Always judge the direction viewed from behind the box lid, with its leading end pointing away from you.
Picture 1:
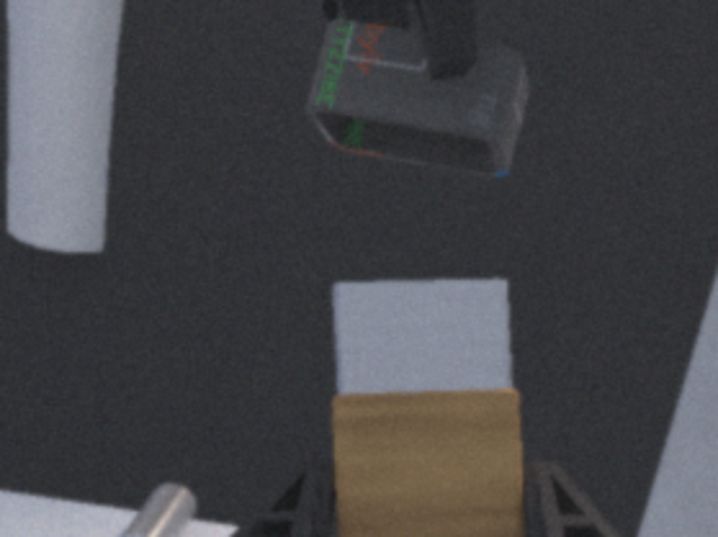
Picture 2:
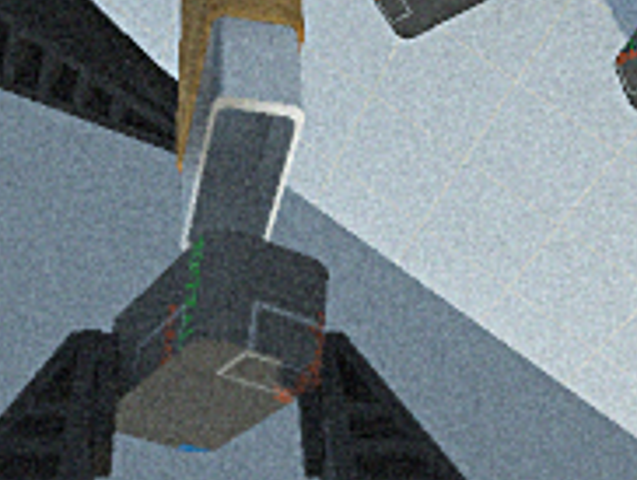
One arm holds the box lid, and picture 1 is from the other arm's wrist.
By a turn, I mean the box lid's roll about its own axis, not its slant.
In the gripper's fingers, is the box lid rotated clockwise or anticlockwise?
clockwise

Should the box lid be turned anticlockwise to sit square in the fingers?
yes
